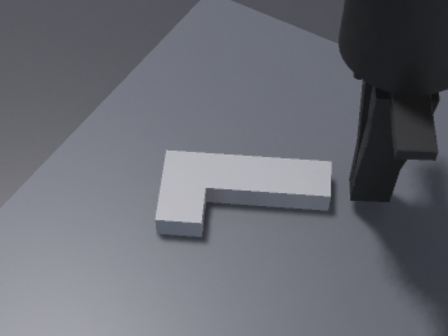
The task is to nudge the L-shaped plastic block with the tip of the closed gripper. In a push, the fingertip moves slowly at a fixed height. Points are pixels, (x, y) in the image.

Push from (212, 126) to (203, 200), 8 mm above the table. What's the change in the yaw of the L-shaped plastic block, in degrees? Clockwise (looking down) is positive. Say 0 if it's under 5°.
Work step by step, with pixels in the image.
In the image, it goes mostly down.
The center of mass is at (233, 186).
The push's line passes left of the center of mass.
Pushing down, left of the center of mass, turns it counterclockwise.
Answer: -36
